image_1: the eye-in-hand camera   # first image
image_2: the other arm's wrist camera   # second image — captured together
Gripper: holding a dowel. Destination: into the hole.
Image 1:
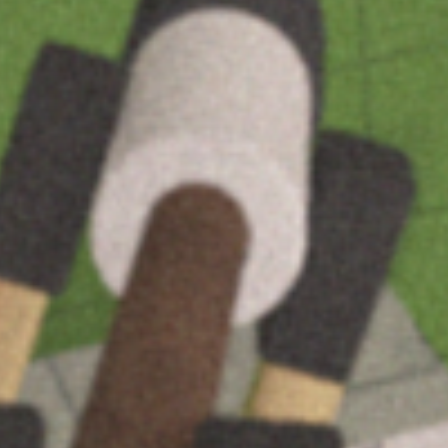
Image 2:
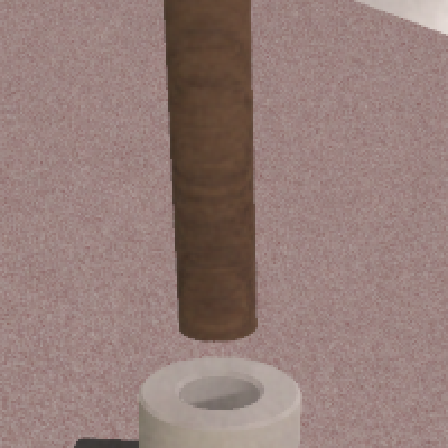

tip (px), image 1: (197, 232)
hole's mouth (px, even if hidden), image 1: (196, 234)
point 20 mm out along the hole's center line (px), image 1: (181, 333)
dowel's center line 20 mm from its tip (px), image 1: (171, 328)
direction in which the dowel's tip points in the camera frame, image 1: [0.14, -0.33, 0.93]
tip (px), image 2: (218, 326)
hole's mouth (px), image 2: (219, 389)
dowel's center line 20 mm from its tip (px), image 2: (211, 139)
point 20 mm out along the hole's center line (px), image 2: (221, 207)
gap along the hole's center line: 6.1 mm
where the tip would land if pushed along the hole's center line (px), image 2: (217, 378)
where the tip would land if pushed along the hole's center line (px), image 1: (201, 204)

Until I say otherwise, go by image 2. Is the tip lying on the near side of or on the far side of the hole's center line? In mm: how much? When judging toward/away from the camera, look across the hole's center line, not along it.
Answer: 2.6 mm to the far side

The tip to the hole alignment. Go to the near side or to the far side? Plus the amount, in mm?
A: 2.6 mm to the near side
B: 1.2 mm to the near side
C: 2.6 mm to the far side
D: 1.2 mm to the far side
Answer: A

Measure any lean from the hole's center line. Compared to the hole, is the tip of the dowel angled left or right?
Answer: Right.

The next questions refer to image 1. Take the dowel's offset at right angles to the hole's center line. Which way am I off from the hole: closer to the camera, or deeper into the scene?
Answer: Closer to the camera.

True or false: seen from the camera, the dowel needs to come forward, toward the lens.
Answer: False
